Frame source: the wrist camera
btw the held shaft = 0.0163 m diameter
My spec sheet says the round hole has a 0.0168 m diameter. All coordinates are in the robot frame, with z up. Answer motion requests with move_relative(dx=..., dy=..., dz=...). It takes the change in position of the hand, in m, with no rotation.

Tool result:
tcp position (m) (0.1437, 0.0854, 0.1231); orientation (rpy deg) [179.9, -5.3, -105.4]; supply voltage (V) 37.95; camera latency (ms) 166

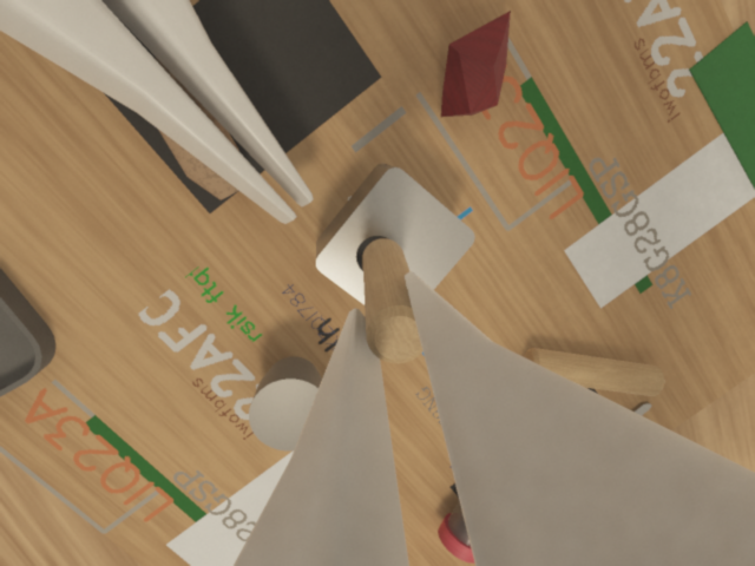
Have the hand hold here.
move_relative(dx=0.0000, dy=0.0000, dz=0.0000)
